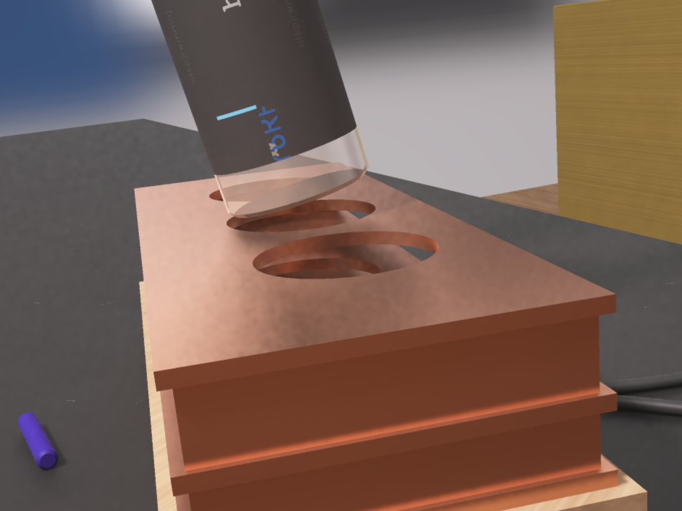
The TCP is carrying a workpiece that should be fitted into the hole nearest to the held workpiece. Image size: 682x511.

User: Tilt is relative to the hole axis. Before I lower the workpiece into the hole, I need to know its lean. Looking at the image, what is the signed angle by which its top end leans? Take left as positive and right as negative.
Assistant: 12°

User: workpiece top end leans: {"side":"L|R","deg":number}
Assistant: {"side":"L","deg":12}

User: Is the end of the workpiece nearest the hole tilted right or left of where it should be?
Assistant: right
